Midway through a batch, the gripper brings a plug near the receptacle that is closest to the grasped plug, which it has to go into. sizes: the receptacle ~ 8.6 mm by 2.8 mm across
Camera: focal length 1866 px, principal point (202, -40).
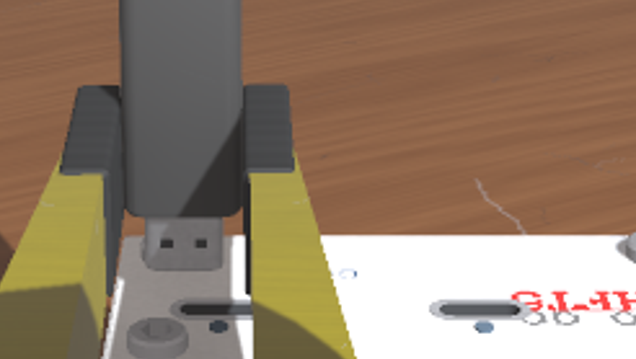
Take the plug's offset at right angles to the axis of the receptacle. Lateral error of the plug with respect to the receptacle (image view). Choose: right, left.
Left
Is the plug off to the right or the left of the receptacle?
It's off to the left.
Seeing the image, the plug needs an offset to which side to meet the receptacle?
The right
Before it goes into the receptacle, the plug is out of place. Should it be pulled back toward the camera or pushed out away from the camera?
Pulled back
